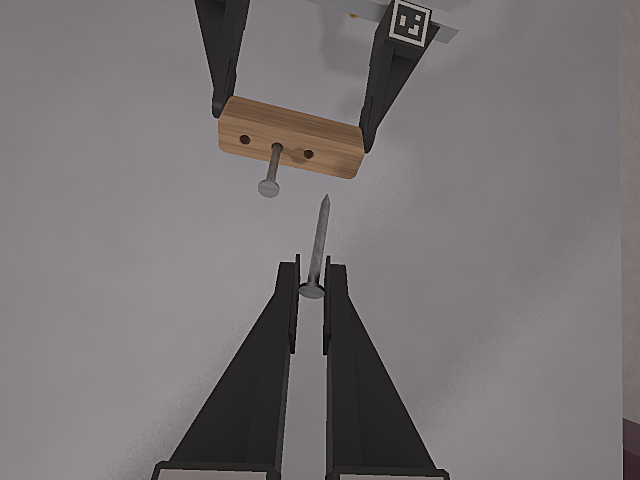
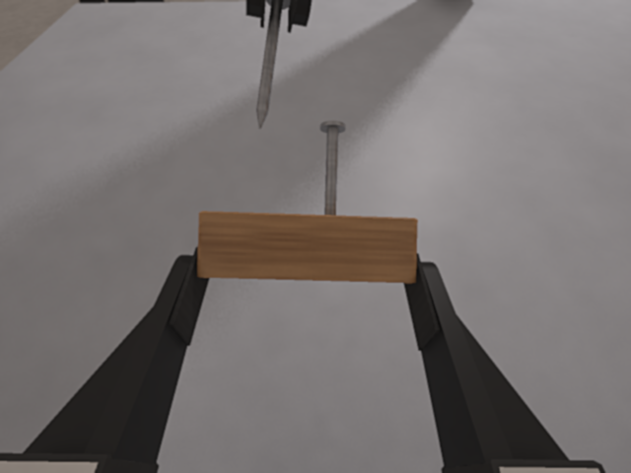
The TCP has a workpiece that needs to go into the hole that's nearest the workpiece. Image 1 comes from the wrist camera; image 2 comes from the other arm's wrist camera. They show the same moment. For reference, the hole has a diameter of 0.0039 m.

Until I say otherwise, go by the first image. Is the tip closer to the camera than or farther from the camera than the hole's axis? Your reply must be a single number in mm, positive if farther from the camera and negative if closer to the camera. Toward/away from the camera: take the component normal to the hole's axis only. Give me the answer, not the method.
0.1
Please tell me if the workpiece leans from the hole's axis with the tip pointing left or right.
right
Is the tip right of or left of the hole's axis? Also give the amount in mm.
7.3 mm right
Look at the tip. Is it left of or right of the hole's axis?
right
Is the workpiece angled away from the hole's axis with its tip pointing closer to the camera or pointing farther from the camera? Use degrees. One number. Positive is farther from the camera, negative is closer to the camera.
-3
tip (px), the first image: (327, 194)
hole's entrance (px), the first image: (308, 155)
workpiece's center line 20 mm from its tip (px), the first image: (319, 240)
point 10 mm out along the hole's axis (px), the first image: (307, 170)
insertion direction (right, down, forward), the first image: [0.02, -0.76, 0.66]
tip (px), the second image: (259, 128)
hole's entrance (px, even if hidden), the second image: (285, 215)
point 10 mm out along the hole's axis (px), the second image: (286, 178)
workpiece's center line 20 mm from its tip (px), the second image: (269, 56)
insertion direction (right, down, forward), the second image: [-0.03, 1.00, 0.00]
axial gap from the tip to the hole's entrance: 22.4 mm
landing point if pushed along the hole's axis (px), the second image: (257, 214)
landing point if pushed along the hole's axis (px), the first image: (327, 156)
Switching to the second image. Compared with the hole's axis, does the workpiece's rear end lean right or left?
right
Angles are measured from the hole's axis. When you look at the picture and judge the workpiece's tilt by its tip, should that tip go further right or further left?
The tip should go further right.
